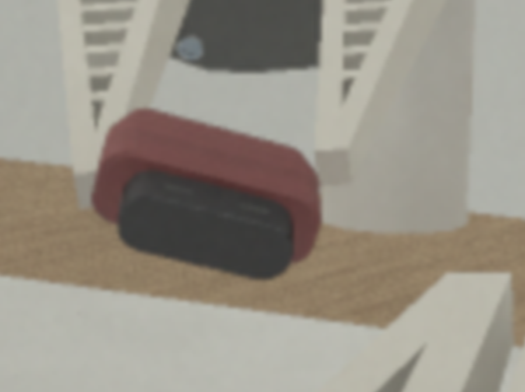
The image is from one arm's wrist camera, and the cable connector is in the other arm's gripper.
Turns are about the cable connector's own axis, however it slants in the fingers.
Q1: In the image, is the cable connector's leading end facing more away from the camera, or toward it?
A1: Toward
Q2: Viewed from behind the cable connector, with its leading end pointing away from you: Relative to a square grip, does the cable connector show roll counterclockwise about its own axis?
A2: Yes
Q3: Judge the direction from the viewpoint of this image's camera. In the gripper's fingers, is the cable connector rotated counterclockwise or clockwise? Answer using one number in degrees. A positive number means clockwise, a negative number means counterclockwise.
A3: 24
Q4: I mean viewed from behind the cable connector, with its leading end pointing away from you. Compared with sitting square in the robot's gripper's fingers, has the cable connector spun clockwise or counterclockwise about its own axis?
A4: Counterclockwise
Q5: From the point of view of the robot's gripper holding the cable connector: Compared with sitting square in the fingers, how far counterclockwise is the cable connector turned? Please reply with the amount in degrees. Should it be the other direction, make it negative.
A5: 24
